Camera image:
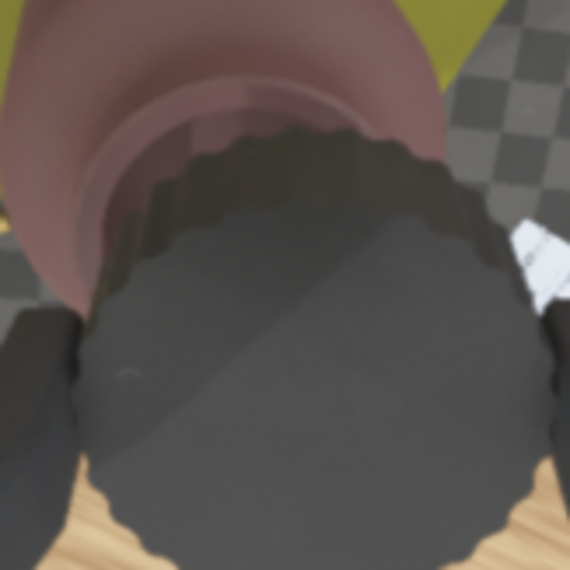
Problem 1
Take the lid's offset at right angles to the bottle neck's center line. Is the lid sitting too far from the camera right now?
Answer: Yes
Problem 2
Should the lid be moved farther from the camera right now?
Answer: No
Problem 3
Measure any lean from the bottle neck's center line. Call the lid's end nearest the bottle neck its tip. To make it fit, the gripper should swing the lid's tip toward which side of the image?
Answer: Left
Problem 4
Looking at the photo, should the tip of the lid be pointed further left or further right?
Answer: It should be pointed further left.
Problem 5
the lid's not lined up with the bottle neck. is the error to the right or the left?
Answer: to the right
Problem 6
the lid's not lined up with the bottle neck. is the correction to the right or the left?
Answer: to the left
